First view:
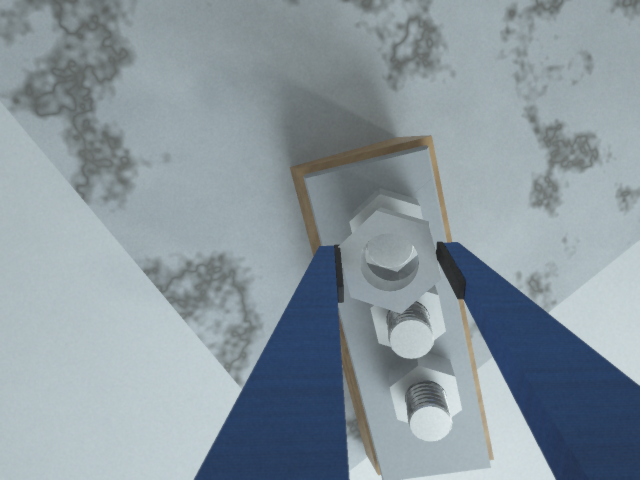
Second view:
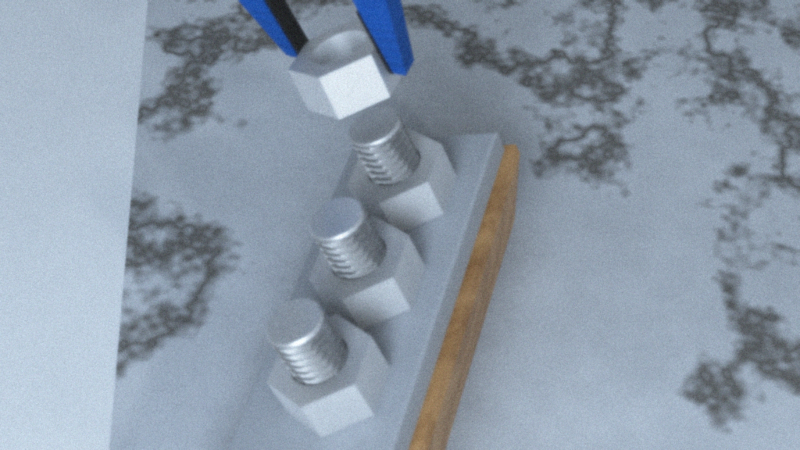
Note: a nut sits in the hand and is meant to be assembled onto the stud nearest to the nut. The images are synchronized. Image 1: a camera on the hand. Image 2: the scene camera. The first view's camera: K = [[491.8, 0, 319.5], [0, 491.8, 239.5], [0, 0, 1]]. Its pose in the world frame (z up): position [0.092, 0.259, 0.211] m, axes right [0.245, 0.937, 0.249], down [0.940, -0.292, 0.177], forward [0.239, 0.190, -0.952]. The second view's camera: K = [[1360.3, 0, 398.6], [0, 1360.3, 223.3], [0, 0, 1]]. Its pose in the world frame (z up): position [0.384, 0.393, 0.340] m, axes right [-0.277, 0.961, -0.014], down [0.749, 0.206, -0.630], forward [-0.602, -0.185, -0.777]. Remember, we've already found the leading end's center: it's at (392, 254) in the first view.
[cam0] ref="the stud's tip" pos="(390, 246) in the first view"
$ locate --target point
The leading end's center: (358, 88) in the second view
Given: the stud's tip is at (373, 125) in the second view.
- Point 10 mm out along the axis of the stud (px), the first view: (391, 255)
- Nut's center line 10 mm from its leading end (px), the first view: (389, 260)
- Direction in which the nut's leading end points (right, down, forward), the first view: [0.21, -0.13, 0.97]
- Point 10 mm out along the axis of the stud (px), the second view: (359, 99)
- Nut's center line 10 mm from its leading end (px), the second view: (343, 58)
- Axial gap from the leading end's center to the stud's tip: 12.9 mm
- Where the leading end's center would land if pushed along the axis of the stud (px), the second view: (375, 122)
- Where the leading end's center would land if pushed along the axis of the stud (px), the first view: (390, 243)
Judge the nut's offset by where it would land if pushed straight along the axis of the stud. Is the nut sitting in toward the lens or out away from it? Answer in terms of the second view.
out
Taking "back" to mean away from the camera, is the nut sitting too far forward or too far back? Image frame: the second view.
too far back
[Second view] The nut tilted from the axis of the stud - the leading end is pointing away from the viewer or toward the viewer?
Toward
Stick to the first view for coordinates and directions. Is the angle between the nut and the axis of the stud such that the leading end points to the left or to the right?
Right
